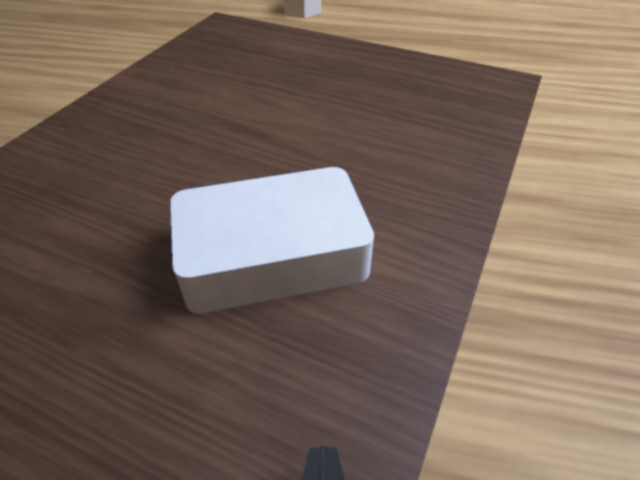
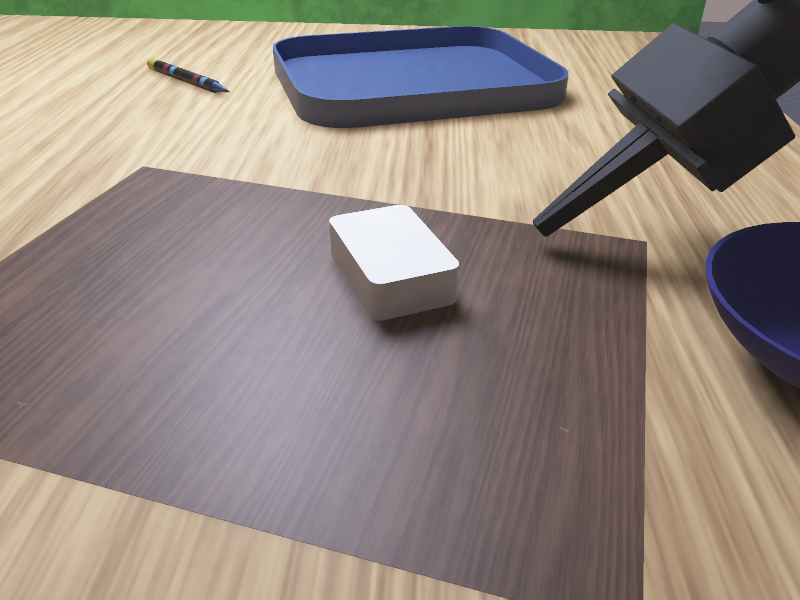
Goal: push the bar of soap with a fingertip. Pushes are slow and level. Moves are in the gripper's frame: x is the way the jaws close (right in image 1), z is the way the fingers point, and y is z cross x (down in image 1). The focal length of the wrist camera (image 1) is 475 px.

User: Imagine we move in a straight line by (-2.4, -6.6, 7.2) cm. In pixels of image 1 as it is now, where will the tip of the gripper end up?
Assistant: (272, 239)

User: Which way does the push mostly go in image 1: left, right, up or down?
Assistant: up

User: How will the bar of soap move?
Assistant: It slides along with almost no turn.

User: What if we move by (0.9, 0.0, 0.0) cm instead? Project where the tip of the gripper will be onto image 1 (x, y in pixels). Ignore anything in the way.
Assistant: (350, 463)

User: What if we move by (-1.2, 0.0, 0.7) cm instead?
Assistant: (287, 451)

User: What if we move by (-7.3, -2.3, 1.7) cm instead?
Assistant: (115, 372)
